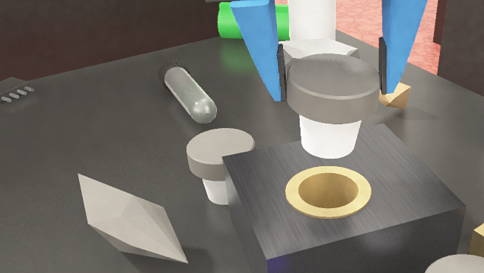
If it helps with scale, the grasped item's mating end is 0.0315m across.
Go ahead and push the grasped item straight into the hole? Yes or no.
No. Tilt the grasped item's top 4° left and 3° away from the camera, pivoting on its lower end. Move the grasped item 4.8 mm toward the camera. Then push it straight in.

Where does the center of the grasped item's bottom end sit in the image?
(328, 142)

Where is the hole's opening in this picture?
(328, 189)

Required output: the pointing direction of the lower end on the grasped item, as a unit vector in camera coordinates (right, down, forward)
[-0.07, 0.76, 0.65]

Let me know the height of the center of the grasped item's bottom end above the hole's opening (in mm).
26.2 mm

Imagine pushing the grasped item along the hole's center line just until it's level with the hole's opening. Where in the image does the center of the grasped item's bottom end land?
(328, 184)

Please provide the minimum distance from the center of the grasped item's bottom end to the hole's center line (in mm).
4.8 mm

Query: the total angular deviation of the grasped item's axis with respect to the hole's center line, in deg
6°
